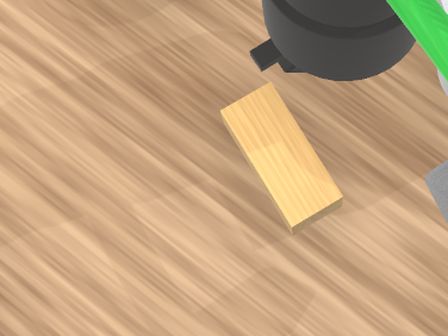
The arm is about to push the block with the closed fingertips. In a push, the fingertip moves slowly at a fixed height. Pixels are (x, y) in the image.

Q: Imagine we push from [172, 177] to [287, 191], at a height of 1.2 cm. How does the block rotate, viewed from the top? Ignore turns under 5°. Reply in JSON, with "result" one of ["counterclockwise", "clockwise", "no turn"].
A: {"result": "counterclockwise"}
